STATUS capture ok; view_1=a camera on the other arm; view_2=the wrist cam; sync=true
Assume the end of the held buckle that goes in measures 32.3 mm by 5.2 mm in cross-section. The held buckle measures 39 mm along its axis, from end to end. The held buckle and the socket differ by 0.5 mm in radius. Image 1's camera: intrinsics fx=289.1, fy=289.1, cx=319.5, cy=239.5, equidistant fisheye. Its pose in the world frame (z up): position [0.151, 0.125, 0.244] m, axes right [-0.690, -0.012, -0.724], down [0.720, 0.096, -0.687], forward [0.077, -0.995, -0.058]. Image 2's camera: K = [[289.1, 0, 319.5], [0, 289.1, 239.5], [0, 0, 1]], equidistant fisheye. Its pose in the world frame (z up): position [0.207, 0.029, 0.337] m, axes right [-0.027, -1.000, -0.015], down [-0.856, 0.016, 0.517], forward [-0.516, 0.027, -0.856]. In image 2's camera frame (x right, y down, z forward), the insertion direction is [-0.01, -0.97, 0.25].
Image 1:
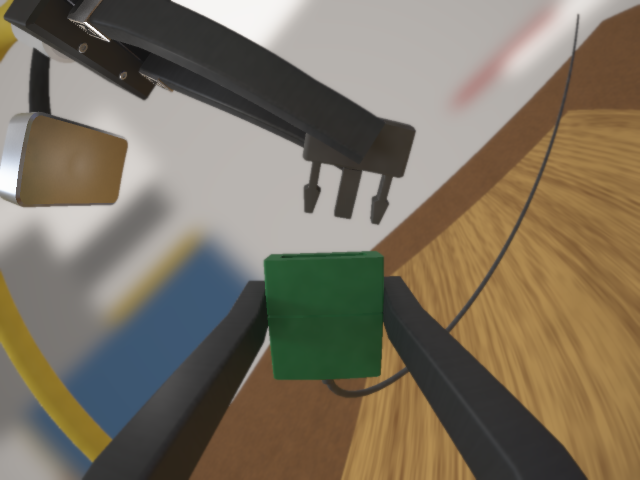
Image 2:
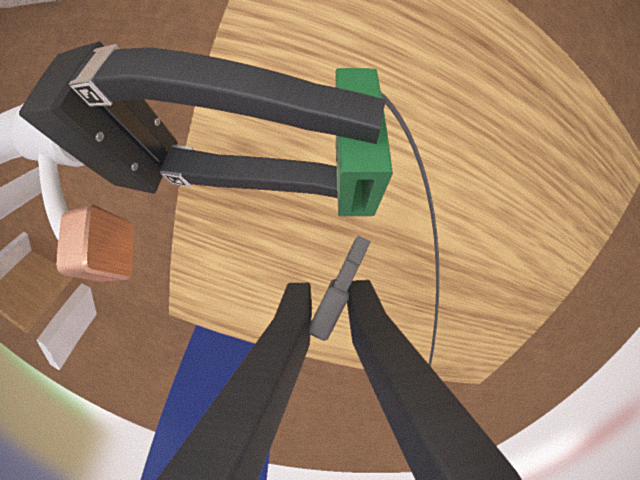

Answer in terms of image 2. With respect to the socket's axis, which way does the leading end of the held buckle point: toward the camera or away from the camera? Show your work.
If it were straight, the held buckle would be seen about 76° from end-on
It's seen about 86° from end-on
Its rear end leans 86 - 76 = 10° away from the camera, so its leading end points toward the camera
So: Toward
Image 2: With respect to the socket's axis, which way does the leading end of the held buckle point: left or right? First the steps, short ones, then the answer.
Leading end at (361, 240)
30 mm back along its center line: (329, 307)
If it were straight, that would be at (364, 315)
The difference has a component of 35.5 px left
At about 2.53 px/mm, that's 35.5 / 2.53 = 14.0 mm
Its rear end leans asin(14.0 / 30) = 28° that way, so its leading end points right
So: Right
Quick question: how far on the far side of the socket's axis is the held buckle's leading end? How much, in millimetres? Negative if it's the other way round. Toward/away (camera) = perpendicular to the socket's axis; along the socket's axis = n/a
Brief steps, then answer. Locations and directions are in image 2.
Image 2: leading end at (361, 240), socket at (361, 198)
Image 1: leading end at (342, 215), socket at (323, 255)
Let g be the gap along the axis, d the offset away from image 2's camera, and s the offset to the right in image 2
s ≈ -0.6 mm
In image 2 it looks 16.9 mm out along the axis: 0.92 g + 0.38 d = 16.9
In image 1 it looks 7.6 mm across the axis (right is positive): 0.99 d - 0.12 s = 7.6
Solving: g = 15.2 mm, d = 7.6 mm
So: 7.6
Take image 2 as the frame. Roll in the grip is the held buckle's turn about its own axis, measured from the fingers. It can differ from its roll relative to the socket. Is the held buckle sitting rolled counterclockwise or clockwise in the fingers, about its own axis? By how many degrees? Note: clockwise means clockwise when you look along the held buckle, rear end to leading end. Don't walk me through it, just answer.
Counterclockwise, 3 degrees
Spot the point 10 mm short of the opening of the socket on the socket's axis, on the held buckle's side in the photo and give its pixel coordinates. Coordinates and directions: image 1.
(322, 229)
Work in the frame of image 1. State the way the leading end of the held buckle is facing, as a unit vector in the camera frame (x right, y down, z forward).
[-0.16, 0.83, 0.53]
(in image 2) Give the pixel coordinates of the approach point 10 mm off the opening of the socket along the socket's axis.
(362, 222)
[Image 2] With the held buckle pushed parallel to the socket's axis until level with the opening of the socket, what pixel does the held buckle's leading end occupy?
(360, 205)
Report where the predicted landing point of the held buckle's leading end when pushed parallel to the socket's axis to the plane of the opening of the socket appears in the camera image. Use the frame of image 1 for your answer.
(343, 254)
